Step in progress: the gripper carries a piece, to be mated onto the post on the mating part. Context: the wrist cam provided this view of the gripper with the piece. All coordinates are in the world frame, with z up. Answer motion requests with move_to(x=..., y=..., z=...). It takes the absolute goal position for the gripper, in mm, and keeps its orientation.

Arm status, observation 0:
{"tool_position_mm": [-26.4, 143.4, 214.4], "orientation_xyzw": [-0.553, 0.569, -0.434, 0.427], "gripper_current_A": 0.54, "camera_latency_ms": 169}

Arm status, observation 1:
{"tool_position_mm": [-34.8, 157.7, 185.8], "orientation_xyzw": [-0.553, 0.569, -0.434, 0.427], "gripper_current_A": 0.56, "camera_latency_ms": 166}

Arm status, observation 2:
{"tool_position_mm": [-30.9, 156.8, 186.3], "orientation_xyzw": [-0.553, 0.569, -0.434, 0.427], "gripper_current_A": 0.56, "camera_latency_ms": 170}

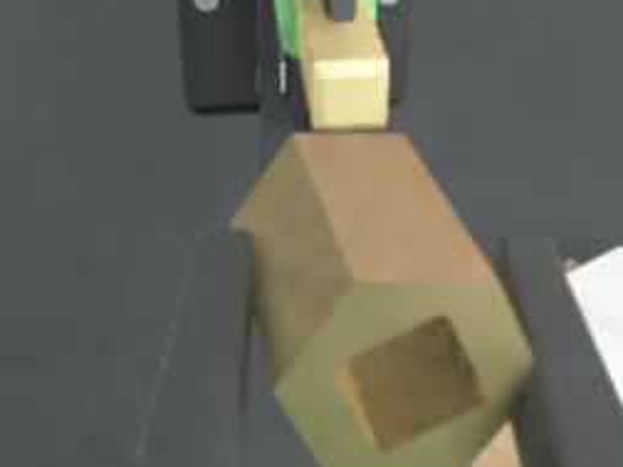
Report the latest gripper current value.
0.56 A
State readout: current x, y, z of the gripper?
[-30.9, 156.8, 186.3]
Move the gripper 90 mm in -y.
move_to(x=-30.9, y=66.8, z=186.3)
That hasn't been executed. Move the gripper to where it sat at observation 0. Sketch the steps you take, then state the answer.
Now at [-30.9, 156.8, 186.3]
Move by [4.5, -13.4, 28.1]
x: -30.9 + 4.5 = -26.4
y: 156.8 - 13.4 = 143.4
z: 186.3 + 28.1 = 214.4
=> move_to(x=-26.4, y=143.4, z=214.4)
